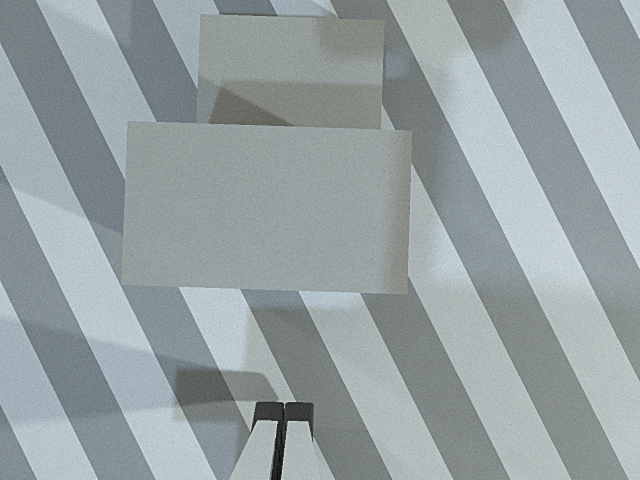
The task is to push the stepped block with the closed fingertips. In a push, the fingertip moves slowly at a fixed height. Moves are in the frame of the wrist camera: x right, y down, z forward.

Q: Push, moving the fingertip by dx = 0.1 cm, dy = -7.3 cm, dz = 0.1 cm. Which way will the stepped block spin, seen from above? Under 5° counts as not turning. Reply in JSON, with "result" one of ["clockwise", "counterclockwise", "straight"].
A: {"result": "straight"}

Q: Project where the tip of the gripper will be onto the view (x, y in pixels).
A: (288, 184)

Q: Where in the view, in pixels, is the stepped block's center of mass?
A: (283, 184)
